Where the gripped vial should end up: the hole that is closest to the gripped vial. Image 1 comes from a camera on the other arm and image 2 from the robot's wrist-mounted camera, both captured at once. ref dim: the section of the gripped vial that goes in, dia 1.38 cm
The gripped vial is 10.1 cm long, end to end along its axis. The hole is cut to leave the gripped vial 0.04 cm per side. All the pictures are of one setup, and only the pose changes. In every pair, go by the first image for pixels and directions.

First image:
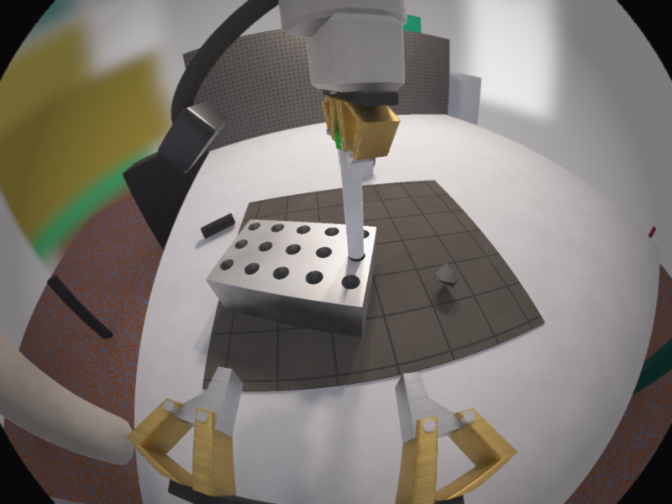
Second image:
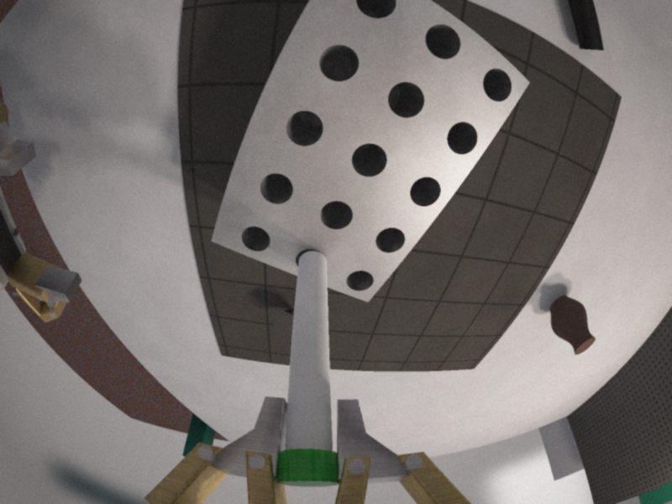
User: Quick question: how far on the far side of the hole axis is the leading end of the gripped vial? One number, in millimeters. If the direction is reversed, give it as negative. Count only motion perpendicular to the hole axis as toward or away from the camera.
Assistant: +1.4
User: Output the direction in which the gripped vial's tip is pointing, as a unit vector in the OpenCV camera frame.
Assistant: [0.09, 0.76, 0.65]

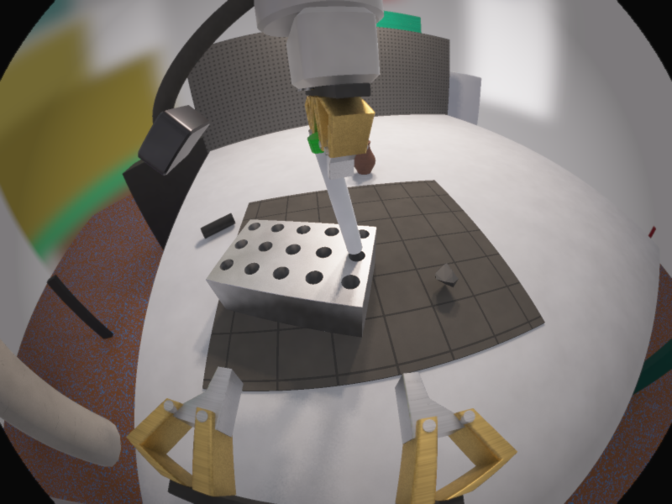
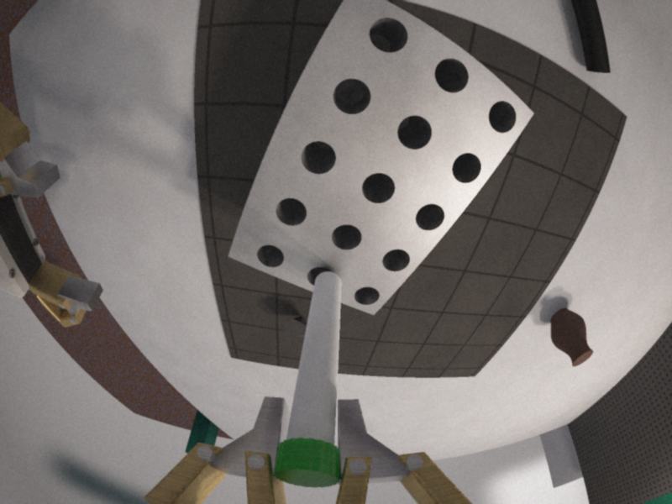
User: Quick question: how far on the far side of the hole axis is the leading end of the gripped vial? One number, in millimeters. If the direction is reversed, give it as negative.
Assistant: +4.1
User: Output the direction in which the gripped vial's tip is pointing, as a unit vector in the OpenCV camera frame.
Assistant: [0.25, 0.68, 0.69]

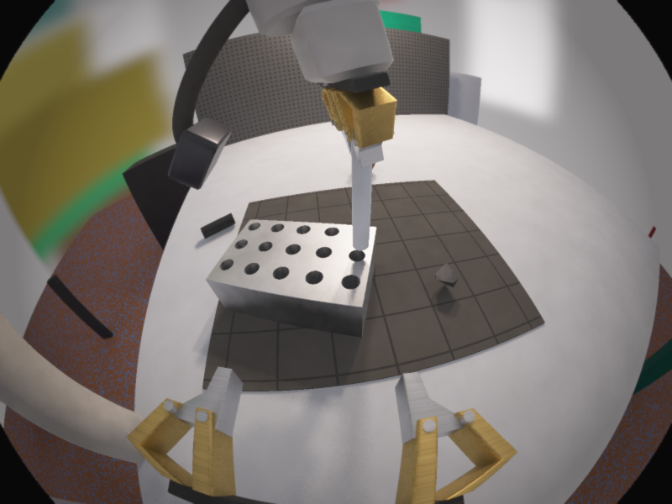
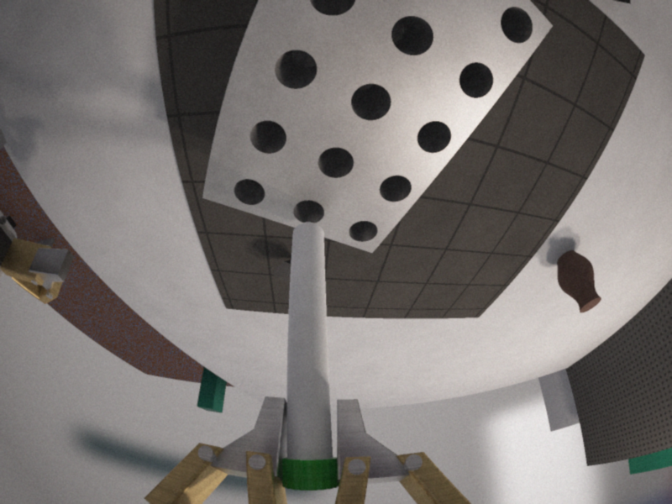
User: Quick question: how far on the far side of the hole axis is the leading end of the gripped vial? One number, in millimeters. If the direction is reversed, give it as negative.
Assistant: +1.1
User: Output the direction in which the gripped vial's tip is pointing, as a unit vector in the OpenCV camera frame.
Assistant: [0.04, 0.77, 0.64]
